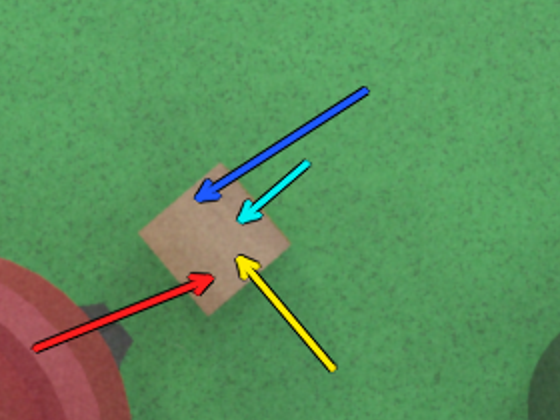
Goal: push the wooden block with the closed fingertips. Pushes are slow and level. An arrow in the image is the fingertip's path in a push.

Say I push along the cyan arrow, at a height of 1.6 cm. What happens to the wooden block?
It slides along with almost no turn.
